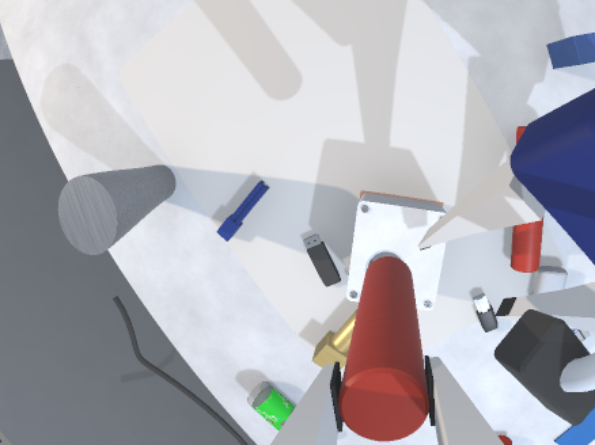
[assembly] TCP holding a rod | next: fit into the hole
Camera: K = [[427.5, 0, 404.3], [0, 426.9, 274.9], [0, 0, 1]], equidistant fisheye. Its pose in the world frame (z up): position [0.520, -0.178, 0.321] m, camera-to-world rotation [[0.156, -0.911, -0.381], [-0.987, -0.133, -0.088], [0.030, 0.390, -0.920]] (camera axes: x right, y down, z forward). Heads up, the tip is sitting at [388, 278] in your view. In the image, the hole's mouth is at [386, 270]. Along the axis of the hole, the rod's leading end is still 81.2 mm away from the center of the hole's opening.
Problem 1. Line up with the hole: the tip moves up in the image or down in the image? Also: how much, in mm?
18.7 mm down

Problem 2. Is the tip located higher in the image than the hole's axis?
Yes

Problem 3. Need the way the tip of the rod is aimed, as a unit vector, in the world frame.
[-0.10, -0.02, -0.99]

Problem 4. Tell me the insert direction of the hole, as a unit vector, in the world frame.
[-0.10, 0.00, -0.99]

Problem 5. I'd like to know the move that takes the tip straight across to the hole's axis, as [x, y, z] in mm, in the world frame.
[-18.6, -1.5, 1.9]

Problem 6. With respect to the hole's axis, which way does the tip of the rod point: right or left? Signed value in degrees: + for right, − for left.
1

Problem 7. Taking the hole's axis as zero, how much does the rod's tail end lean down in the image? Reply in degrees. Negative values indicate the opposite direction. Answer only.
0
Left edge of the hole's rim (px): [367, 270]
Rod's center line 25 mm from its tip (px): [387, 293]
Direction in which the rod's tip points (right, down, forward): [-0.02, -0.29, 0.96]
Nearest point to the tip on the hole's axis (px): [386, 310]
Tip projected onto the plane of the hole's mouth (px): [387, 245]
